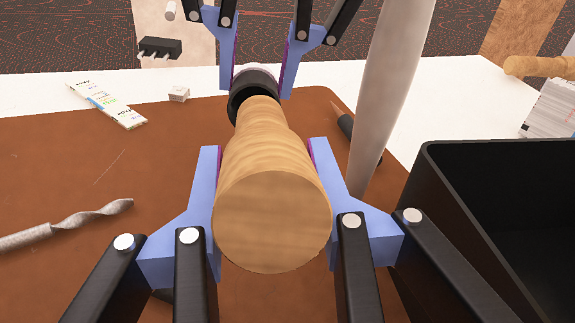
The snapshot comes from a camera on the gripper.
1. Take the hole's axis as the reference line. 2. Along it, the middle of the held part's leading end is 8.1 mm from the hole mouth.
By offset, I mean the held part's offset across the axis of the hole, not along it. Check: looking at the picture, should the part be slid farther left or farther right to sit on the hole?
Farther left
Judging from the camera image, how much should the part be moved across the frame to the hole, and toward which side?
3 mm toward the left
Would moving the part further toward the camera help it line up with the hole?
Yes
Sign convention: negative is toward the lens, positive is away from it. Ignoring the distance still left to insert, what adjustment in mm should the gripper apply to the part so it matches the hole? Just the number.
-1
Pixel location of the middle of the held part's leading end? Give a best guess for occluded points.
[260, 117]
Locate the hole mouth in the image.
[254, 110]
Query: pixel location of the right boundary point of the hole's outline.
[278, 109]
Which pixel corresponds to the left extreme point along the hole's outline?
[230, 110]
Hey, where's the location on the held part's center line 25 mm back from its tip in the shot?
[262, 132]
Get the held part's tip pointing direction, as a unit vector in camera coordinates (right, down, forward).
[-0.10, -0.36, 0.93]
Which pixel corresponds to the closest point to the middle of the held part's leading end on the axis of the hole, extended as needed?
[254, 114]
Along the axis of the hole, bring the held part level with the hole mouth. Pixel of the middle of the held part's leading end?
[260, 112]
